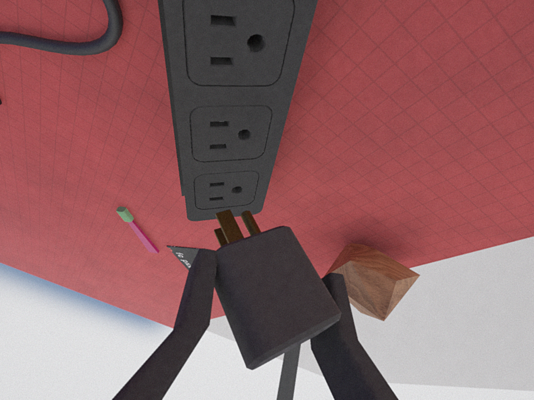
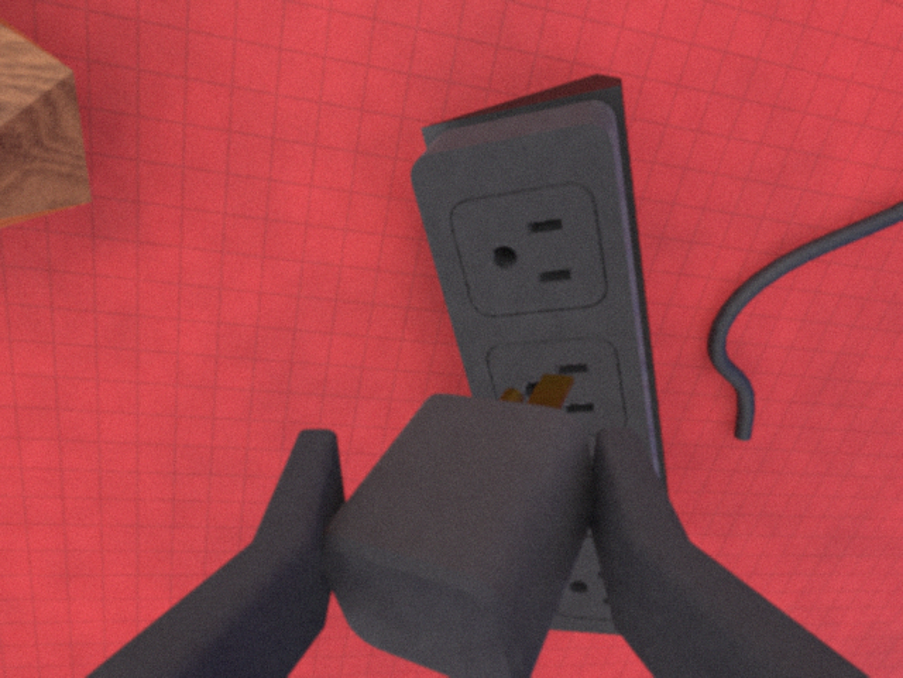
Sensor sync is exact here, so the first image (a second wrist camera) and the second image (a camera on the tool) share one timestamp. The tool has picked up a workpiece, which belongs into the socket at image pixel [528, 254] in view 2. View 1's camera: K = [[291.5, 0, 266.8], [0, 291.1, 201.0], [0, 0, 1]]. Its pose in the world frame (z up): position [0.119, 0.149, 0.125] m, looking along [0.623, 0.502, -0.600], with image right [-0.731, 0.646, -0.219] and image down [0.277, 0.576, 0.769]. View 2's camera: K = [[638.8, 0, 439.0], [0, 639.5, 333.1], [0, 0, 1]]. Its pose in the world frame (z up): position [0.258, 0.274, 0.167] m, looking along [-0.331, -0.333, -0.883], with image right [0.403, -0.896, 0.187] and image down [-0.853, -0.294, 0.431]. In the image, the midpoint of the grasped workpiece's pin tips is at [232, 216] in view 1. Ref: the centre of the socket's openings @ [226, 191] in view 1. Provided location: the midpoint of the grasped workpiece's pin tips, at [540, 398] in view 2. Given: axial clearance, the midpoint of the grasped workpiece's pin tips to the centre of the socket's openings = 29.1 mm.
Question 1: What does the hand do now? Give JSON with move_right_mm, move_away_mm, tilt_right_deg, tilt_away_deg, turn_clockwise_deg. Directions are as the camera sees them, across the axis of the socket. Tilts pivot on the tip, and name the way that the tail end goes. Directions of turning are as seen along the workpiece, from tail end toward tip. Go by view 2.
{"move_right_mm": -10.8, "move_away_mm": -17.5, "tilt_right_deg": 12, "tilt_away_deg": -5, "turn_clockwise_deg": -2}
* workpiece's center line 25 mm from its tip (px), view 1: [257, 267]
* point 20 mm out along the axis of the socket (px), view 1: [232, 222]
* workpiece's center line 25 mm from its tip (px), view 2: [493, 480]
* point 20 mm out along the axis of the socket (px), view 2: [514, 295]
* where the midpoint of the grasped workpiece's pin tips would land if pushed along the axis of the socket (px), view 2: [555, 327]
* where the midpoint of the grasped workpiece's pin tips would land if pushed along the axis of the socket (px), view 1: [222, 166]
